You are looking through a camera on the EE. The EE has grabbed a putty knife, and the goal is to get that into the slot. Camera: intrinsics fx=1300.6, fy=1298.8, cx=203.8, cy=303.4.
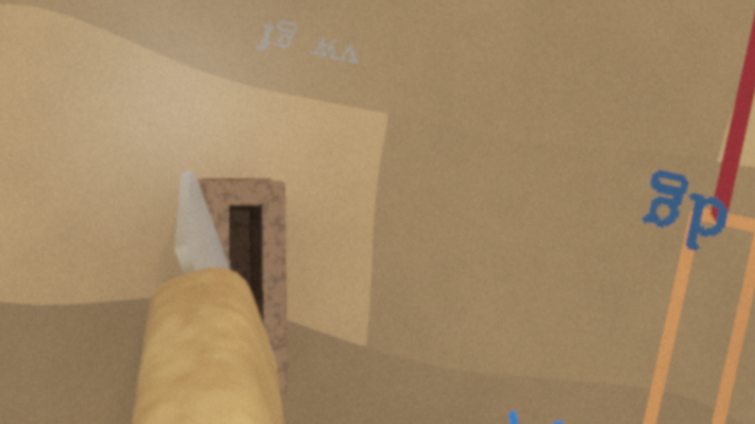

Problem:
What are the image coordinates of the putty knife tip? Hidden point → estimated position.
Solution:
(212, 228)
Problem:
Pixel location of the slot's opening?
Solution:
(246, 288)
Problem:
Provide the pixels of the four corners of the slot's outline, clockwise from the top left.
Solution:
(228, 204), (262, 204), (264, 371), (230, 371)
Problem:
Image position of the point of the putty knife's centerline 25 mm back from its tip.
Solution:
(212, 284)
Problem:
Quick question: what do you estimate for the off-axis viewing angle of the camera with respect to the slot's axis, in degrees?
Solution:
4 degrees
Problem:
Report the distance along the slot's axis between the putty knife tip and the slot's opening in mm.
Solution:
Hard to tell when looking along the axis: about 6 to 26 mm. A look from the side would help.
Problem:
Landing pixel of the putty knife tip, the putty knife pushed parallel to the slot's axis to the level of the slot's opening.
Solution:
(208, 229)
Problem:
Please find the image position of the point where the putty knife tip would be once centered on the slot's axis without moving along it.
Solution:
(252, 290)
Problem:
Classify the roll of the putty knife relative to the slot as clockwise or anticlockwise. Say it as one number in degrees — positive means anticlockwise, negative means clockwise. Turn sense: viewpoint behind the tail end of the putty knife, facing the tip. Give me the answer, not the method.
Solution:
19
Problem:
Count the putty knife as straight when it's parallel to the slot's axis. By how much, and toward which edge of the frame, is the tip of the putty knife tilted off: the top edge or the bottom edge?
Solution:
17° toward the top edge
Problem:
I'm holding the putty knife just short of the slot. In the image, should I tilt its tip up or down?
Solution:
Down
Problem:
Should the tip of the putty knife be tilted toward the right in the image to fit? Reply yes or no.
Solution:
no
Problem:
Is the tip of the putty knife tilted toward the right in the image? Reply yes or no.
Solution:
yes
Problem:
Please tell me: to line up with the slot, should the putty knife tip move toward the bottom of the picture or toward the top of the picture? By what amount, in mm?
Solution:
down, 8.5 mm
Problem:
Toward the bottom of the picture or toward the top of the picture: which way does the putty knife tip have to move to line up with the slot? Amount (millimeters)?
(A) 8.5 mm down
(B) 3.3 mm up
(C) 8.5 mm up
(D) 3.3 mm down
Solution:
A
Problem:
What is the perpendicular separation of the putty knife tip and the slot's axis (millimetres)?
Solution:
10.2 mm
